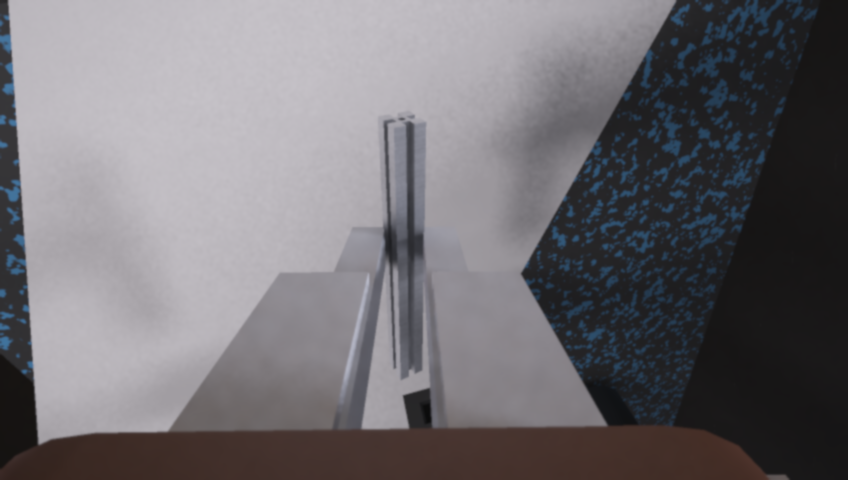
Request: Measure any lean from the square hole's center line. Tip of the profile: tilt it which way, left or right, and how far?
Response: 9.1° to the right

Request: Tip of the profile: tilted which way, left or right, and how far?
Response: 9.1° to the left

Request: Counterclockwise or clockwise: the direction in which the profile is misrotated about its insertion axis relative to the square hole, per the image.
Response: counterclockwise

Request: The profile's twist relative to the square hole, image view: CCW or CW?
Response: CCW

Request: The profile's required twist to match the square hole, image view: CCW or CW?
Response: CW

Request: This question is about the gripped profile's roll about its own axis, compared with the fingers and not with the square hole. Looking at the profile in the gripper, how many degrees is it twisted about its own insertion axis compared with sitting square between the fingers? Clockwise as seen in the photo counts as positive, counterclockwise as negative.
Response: -28.9°

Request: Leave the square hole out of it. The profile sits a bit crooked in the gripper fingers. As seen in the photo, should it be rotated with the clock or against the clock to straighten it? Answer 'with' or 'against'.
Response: with

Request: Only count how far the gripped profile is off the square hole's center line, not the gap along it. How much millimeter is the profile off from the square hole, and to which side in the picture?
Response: 8 mm to the left

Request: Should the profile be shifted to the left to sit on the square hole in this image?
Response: No

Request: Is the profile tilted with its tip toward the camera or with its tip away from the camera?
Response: It's tilted 8.1° with its tip away from the camera.

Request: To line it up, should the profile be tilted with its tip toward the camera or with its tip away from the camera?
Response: Tilt it 8.1° with its tip toward the camera.

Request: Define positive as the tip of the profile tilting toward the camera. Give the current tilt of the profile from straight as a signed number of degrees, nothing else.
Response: -8.1
